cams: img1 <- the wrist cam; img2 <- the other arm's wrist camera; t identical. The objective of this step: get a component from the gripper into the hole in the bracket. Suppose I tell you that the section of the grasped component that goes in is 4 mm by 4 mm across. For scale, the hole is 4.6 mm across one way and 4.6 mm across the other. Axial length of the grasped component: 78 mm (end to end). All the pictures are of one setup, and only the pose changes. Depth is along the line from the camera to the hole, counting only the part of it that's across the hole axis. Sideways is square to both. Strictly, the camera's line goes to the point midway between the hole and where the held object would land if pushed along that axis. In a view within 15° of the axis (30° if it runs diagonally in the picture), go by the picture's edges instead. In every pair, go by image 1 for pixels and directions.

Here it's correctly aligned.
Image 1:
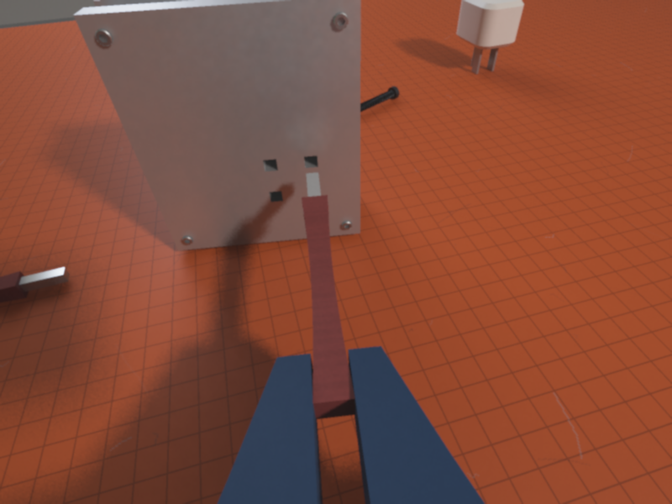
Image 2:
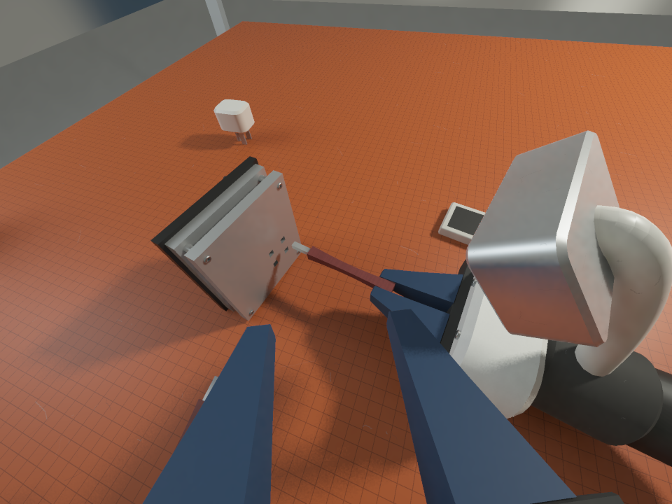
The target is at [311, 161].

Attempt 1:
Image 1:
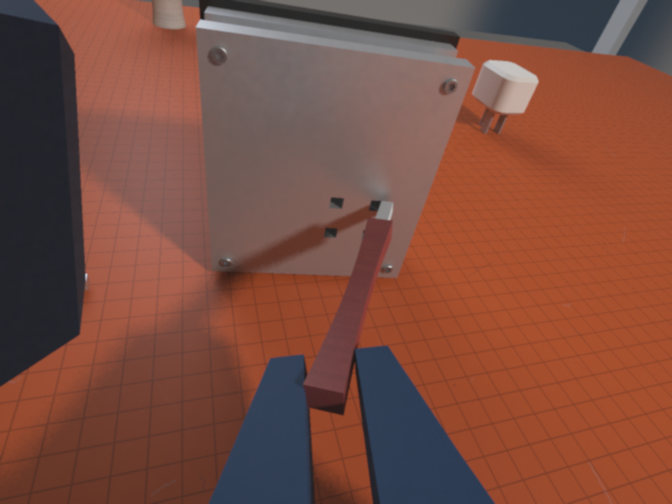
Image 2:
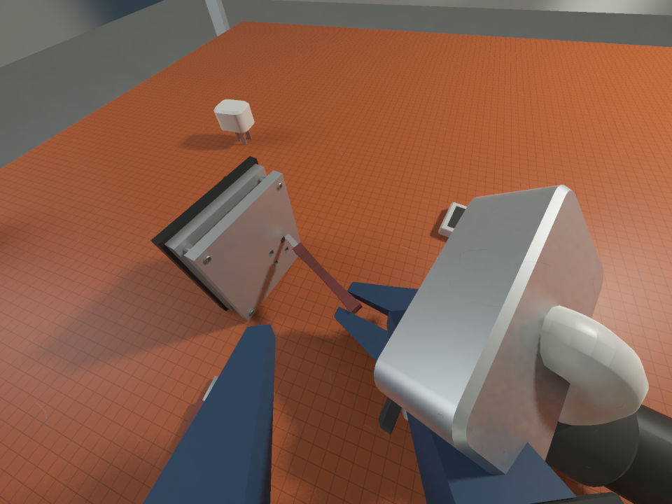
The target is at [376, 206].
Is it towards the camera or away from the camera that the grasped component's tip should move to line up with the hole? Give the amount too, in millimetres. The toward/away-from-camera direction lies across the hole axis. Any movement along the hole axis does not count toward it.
0.2 mm away
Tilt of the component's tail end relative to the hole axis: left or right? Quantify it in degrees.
17° left
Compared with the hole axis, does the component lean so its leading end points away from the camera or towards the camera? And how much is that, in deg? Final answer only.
14° away
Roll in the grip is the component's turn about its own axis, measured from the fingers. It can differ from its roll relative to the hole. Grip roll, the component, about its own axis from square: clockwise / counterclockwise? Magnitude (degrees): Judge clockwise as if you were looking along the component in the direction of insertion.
3° clockwise
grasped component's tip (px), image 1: [387, 206]

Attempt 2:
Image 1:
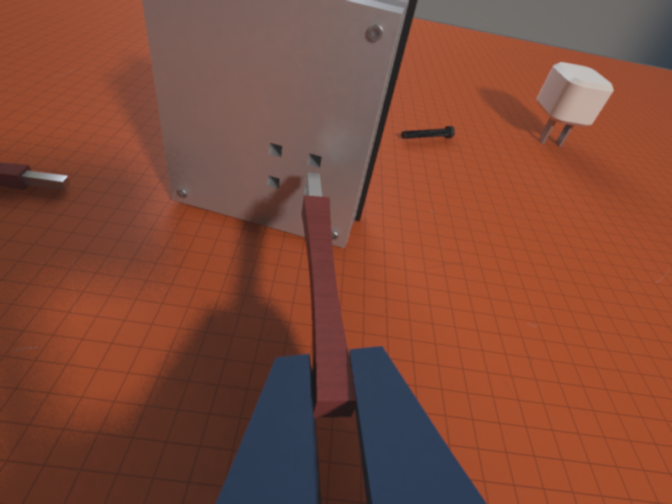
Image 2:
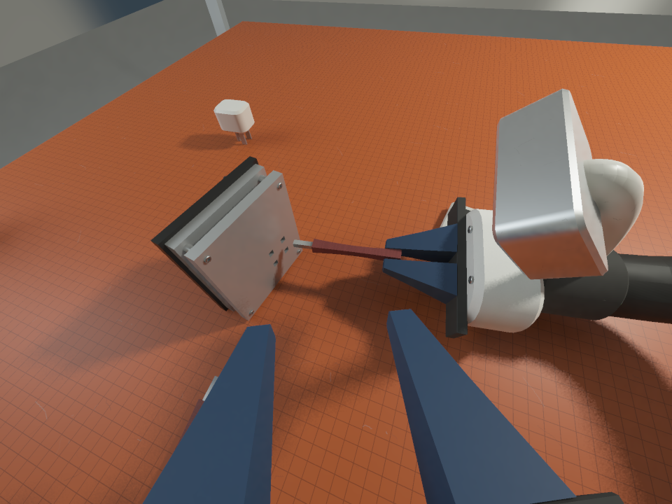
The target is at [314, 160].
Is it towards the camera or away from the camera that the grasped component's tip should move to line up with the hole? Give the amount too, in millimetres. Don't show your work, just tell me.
0.6 mm towards
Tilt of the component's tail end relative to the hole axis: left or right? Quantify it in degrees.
18° right
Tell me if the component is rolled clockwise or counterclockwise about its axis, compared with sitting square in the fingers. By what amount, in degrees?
12° clockwise
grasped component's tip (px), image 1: [312, 177]

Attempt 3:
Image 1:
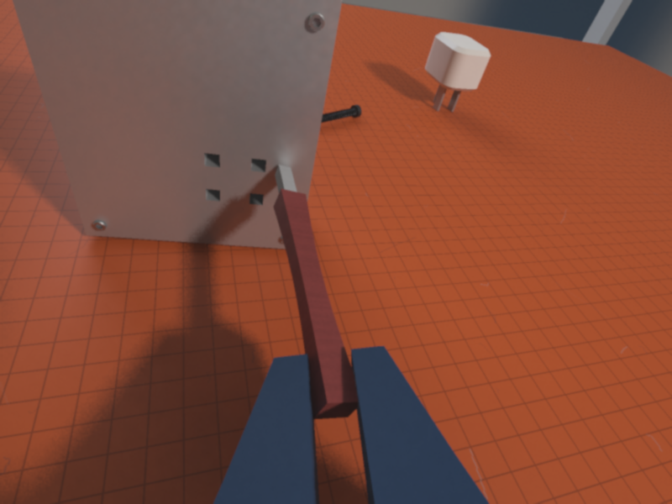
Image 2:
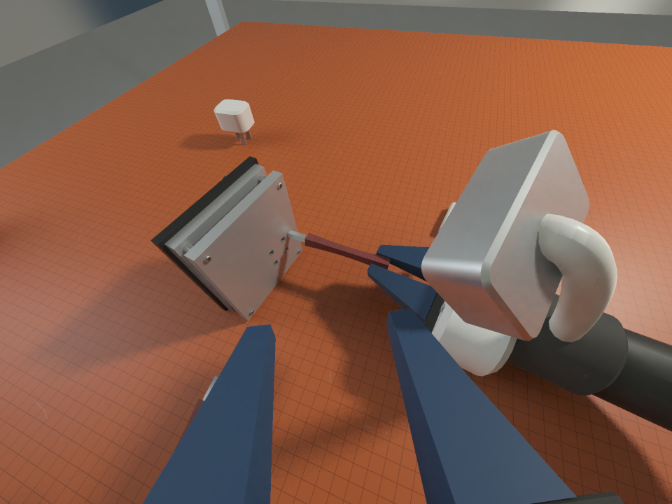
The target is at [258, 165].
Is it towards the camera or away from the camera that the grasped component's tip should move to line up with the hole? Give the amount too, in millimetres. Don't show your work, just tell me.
1.1 mm towards
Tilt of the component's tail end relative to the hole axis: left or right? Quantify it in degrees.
8° right
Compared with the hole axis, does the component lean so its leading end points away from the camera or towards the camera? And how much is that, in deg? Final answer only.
2° towards
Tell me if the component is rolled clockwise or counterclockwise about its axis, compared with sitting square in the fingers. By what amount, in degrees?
27° clockwise
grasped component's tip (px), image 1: [282, 170]

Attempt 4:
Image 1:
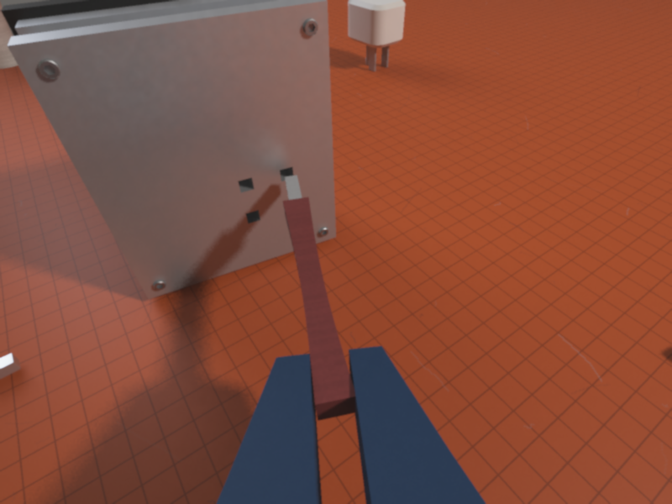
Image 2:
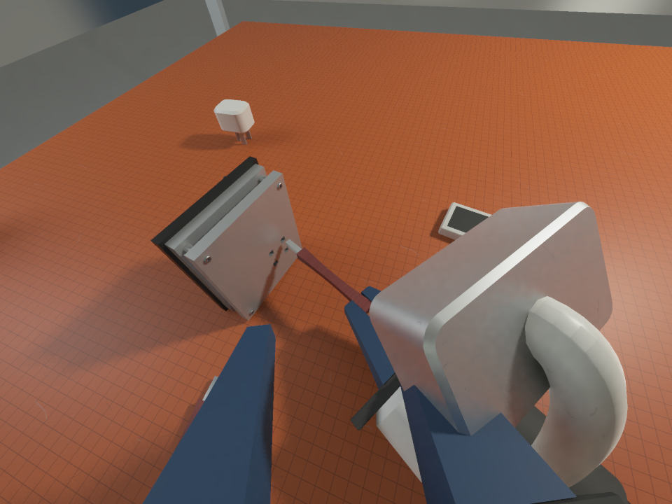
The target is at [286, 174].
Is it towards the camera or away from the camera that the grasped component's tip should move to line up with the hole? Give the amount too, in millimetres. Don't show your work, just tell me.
0.2 mm away
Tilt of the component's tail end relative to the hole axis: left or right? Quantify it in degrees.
13° left
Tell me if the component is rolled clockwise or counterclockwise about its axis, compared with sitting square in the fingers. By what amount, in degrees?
0°
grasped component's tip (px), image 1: [291, 180]
